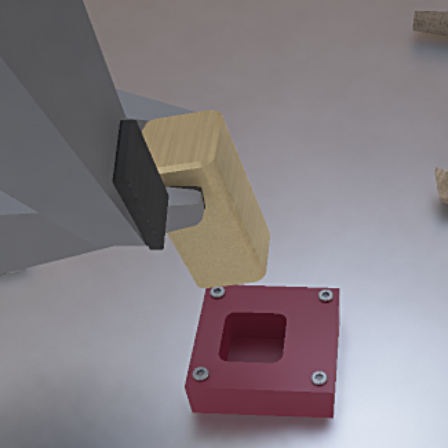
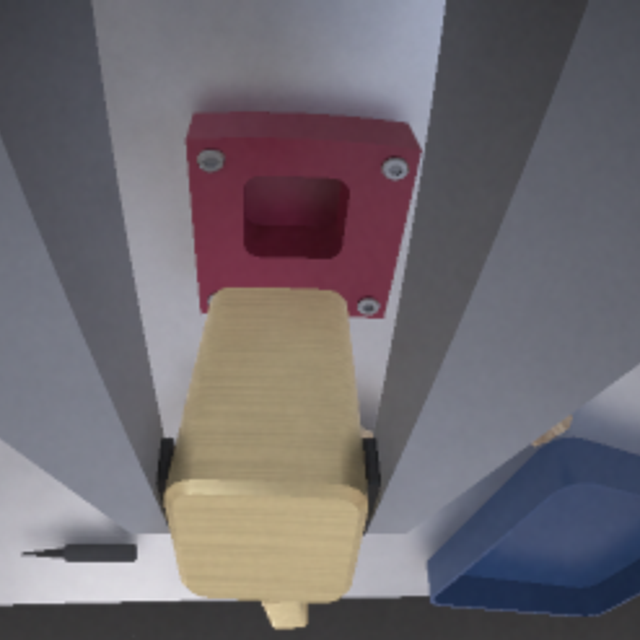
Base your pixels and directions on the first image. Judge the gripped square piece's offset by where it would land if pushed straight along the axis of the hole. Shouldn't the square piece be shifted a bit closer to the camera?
No
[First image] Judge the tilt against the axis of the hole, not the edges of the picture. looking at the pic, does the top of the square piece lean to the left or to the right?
left
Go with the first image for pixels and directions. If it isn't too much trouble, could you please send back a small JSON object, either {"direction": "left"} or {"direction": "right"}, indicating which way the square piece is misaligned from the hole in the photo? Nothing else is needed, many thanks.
{"direction": "left"}
